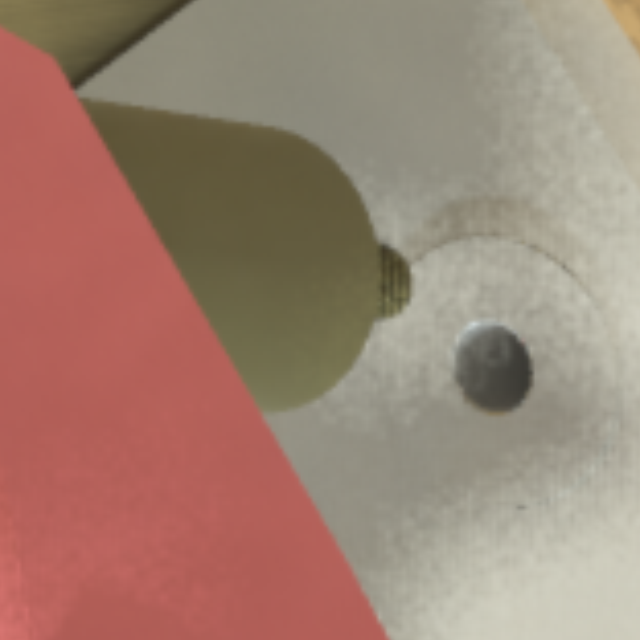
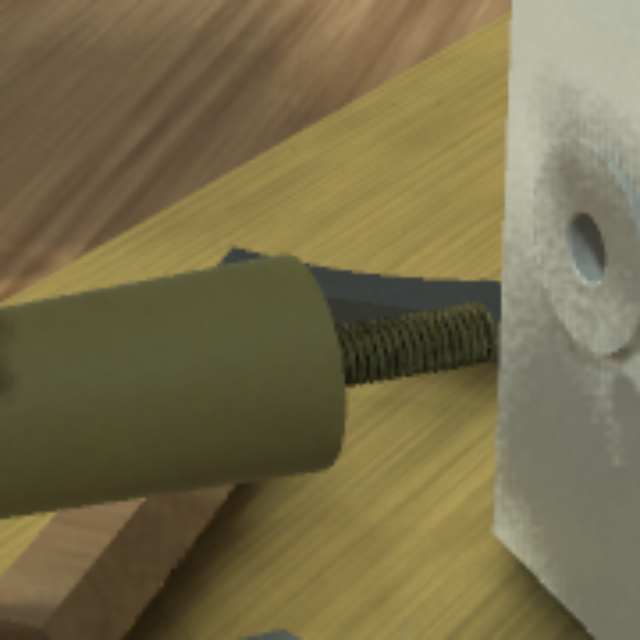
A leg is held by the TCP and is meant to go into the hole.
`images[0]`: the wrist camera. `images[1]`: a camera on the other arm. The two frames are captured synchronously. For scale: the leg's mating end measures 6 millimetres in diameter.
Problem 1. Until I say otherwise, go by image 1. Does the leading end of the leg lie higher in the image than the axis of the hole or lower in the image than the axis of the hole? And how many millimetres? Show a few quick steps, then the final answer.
Tip at (380, 281), hole at (490, 367)
Gap along the axis ≈ 11.1 mm
Pushed straight in, it lands at (451, 294)
Its miss has a component of 66.6 px up in the image
Scale that way ≈ 12.66 px/mm
Offset = 66.6 / 12.66 = 5.3 mm
So: Higher, 5.3 mm
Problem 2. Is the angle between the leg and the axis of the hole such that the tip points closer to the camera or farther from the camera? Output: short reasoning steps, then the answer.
Tip at (380, 281)
20 mm back along its center line: (244, 263)
If it were straight, that would be at (231, 255)
The difference has a component of 12.7 px closer to the camera
At about 11.53 px/mm, that's 12.7 / 11.53 = 1.1 mm
Its rear end leans asin(1.1 / 20) = 3° that way, so its tip points farther from the camera
So: Farther
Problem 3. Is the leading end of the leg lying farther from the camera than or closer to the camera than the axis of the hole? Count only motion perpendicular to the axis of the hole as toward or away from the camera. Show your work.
Image 1: tip at (380, 281), hole at (490, 367)
Image 2: tip at (483, 332), hole at (585, 249)
Let g be the gap along the axis, d the offset away from image 1's camera, and s the offset downward in image 1
s ≈ -5.3 mm
In image 1 it looks 8.3 mm out along the axis: 0.47 g + 0.88 d + 0.03 s = 8.3
In image 2 it looks 11.2 mm out along the axis: 0.87 g - 0.22 d - 0.44 s = 11.2
Solving: g = 11.1 mm, d = 3.7 mm
So: Farther
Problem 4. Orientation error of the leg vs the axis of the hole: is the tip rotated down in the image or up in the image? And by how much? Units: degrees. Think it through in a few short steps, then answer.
Tip at (380, 281)
20 mm back along its center line: (244, 263)
If it were straight, that would be at (231, 255)
The difference has a component of 6.6 px down in the image
At about 14.29 px/mm, that's 6.6 / 14.29 = 0.5 mm
Its rear end leans asin(0.5 / 20) = 1° that way, so its tip points up in the image
So: Up, 1°
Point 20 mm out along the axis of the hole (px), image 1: (355, 349)
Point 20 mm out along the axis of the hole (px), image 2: (399, 290)
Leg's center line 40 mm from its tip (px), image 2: (74, 402)
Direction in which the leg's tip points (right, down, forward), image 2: [0.88, -0.20, 0.43]
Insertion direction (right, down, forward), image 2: [0.86, -0.26, 0.43]
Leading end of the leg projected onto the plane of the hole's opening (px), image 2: (582, 309)
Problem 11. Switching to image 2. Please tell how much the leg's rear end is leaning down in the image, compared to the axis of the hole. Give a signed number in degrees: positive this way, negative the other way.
-3
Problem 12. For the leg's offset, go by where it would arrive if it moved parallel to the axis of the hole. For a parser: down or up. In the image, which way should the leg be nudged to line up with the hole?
up
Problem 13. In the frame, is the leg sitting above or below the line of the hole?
Below
